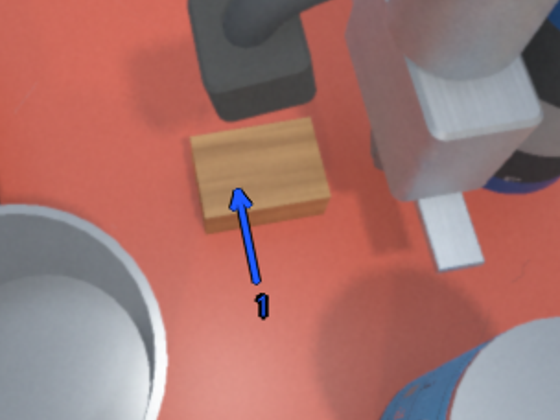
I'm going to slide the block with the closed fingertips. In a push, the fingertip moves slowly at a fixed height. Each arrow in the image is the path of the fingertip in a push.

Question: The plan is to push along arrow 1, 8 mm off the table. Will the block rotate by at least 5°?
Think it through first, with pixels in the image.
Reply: The push goes from (256, 281) to (237, 191).
In the image, it goes mostly up.
The center of mass is at (257, 176).
The push's line passes left of the center of mass.
Pushing up, left of the center of mass, turns it clockwise.
Answer: Yes.
